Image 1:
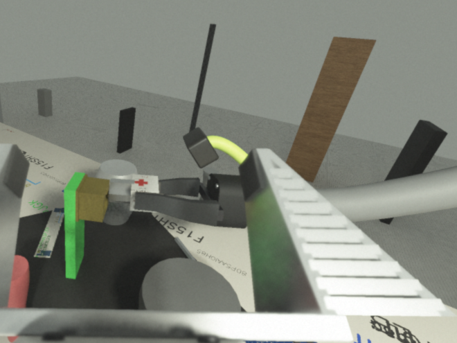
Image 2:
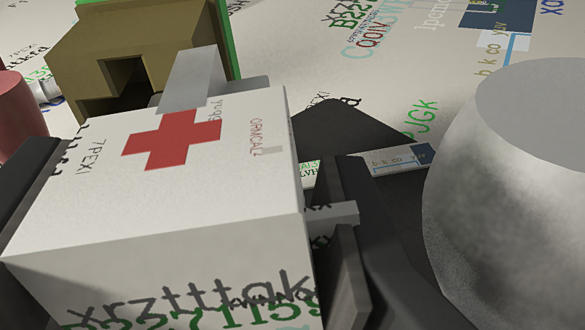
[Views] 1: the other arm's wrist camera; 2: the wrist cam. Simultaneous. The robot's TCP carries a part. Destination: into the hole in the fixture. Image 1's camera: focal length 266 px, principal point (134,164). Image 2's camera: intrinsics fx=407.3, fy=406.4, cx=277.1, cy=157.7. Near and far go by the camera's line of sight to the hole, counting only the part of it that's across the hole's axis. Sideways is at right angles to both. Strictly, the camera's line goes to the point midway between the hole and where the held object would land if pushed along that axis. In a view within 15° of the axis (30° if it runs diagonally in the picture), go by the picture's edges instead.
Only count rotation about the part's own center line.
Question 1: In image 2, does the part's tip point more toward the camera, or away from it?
away
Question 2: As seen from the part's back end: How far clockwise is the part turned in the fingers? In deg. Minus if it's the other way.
-16
